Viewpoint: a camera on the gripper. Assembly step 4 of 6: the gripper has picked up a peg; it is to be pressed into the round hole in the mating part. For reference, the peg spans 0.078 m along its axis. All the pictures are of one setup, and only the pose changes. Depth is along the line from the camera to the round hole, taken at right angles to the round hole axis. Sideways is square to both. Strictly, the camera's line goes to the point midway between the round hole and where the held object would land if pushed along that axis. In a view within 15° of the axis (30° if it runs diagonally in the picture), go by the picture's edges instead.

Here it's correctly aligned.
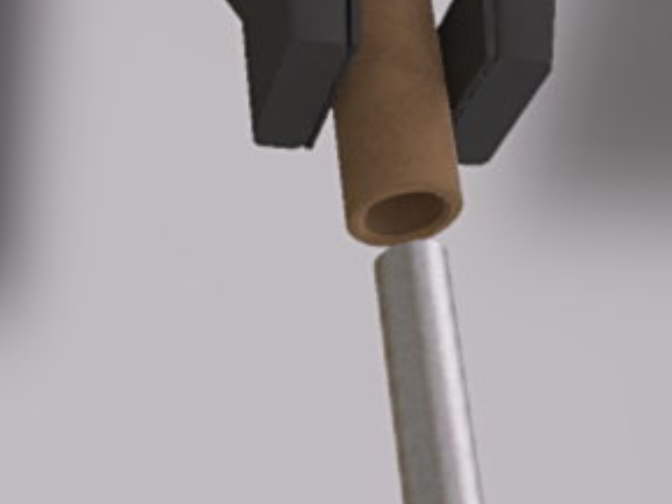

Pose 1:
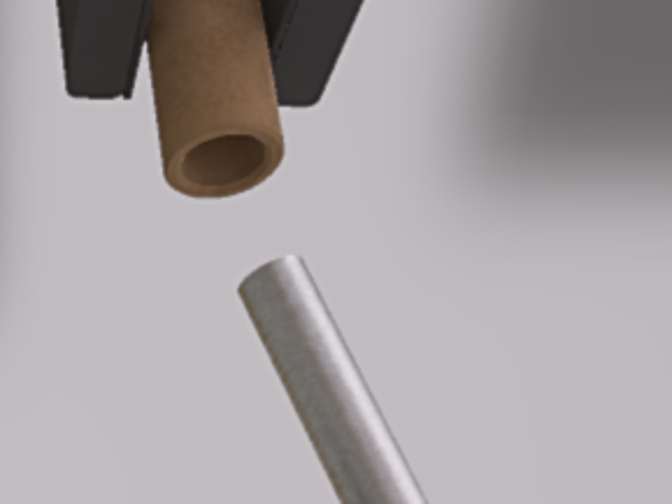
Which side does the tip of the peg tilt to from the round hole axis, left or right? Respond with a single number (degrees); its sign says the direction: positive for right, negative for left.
-15

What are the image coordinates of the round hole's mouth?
(223, 165)

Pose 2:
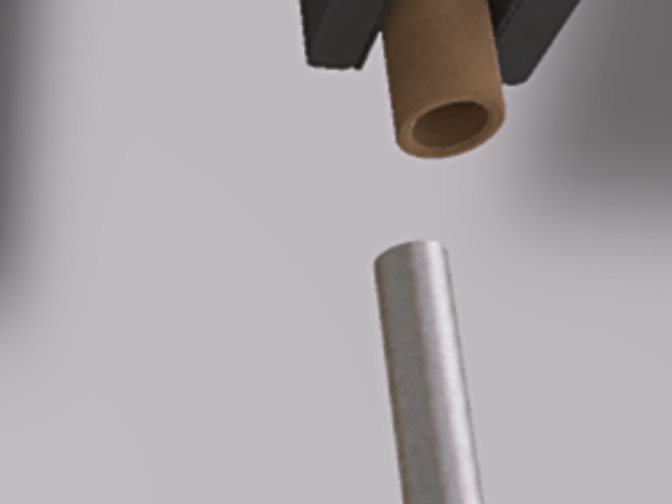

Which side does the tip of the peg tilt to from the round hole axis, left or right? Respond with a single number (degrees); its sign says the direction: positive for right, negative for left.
0

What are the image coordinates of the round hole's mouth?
(450, 128)

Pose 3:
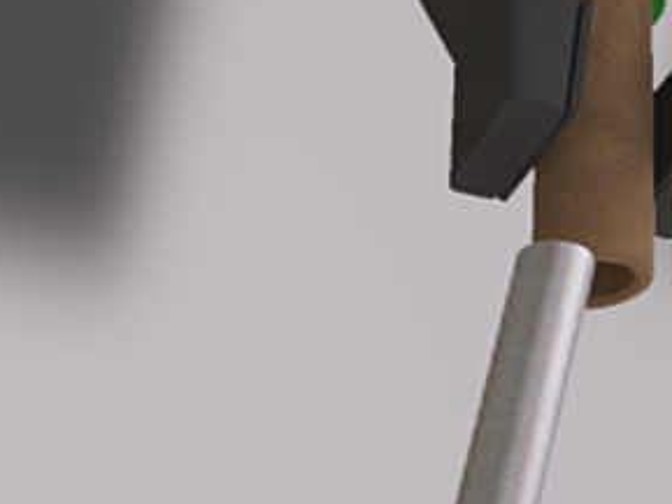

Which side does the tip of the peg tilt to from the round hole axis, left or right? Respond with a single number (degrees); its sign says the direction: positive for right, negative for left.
10

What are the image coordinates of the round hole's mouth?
(591, 284)

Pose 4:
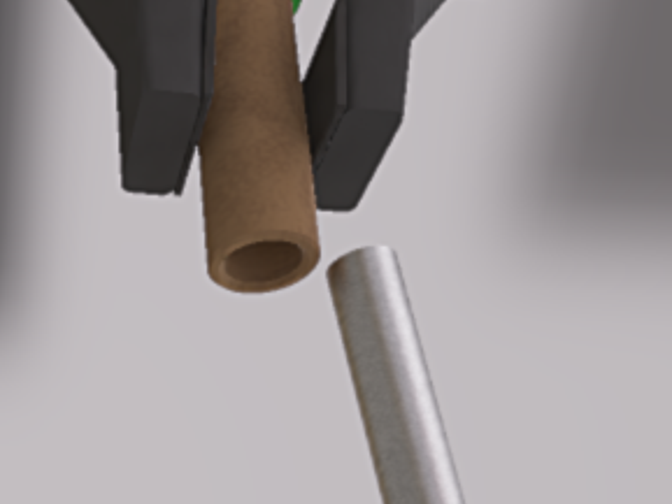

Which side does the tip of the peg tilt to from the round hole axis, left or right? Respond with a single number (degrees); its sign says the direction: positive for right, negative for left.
-6

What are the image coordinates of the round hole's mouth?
(263, 265)
